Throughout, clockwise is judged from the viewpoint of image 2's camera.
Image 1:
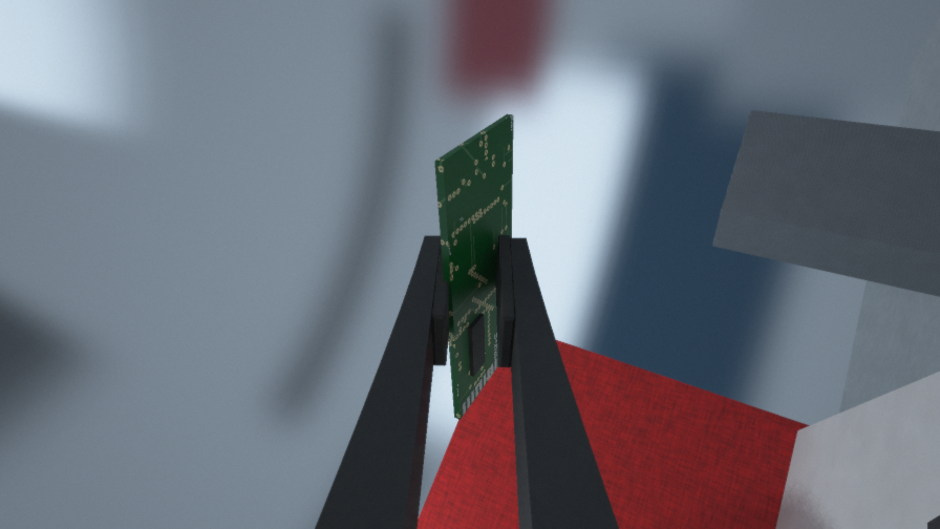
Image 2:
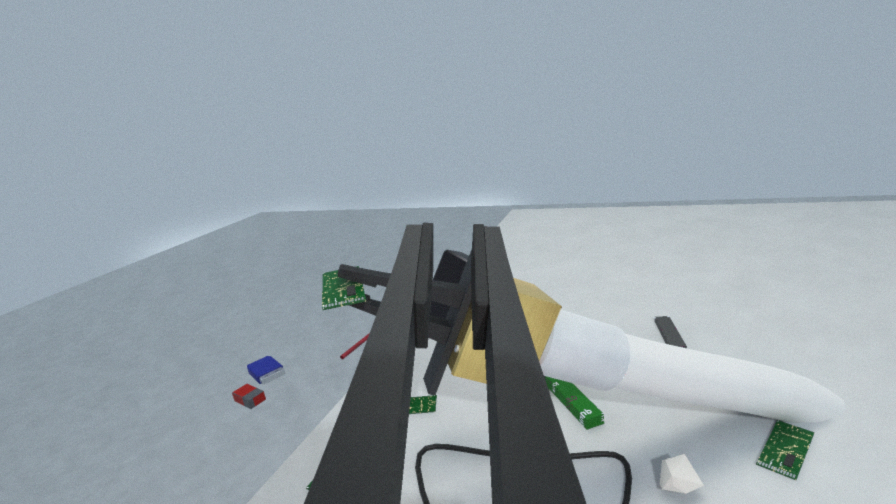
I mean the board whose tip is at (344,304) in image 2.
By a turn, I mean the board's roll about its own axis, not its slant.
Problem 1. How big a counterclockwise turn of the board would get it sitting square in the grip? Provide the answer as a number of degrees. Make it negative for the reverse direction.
-28
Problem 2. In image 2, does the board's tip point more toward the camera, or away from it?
Toward
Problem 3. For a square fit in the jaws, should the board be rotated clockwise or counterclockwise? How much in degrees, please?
Clockwise, 28°
